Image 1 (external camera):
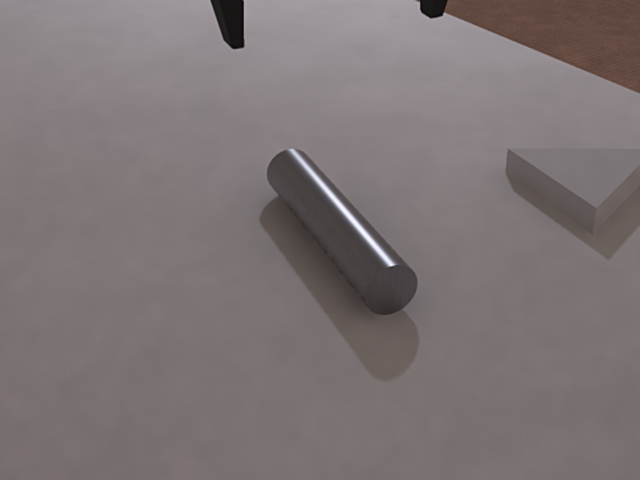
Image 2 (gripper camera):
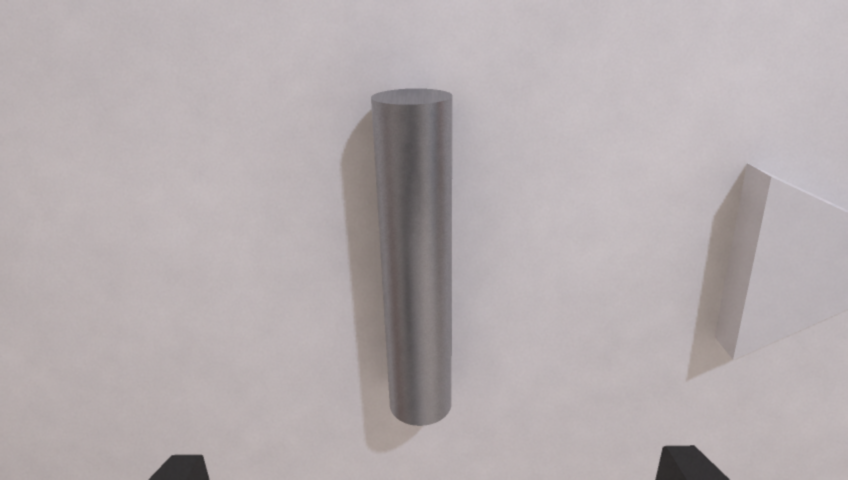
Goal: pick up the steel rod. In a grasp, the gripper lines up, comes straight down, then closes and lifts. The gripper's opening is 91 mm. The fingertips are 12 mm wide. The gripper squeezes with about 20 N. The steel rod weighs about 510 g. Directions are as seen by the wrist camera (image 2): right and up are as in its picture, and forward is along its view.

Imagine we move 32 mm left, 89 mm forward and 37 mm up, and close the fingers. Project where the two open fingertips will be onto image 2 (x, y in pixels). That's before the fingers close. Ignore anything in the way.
(217, 267) and (466, 262)

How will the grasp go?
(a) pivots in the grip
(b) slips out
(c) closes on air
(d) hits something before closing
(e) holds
e
